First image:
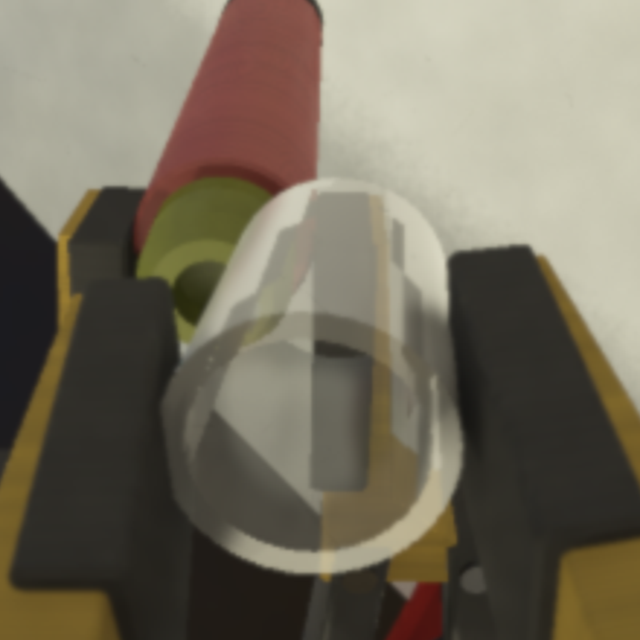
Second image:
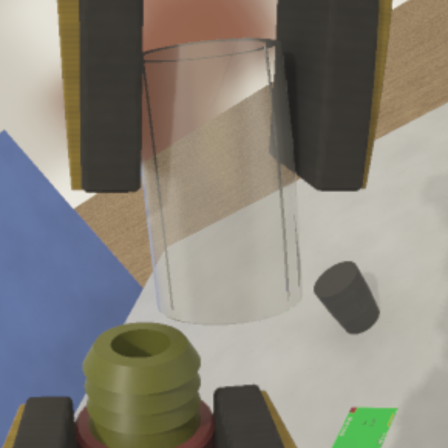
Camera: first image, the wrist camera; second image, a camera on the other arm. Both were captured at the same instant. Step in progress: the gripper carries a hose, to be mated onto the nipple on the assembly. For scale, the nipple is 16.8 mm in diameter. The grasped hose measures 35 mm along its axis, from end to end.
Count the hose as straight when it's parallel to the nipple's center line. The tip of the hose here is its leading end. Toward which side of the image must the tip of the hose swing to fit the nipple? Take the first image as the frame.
Left

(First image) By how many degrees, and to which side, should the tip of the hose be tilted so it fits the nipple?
5° to the left

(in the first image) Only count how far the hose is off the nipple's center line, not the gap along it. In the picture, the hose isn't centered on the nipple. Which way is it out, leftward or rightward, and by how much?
Rightward, 12.7 mm

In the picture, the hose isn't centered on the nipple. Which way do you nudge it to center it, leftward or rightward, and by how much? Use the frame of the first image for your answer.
Leftward, 12.7 mm

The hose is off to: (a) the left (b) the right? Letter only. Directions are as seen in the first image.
b

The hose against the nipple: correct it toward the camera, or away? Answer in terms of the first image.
away

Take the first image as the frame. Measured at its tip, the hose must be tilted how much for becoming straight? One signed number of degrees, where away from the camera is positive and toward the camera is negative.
-6°

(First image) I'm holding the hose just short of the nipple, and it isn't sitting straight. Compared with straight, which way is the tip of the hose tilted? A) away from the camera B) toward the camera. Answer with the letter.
A

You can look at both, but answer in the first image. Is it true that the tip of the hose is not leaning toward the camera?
Yes
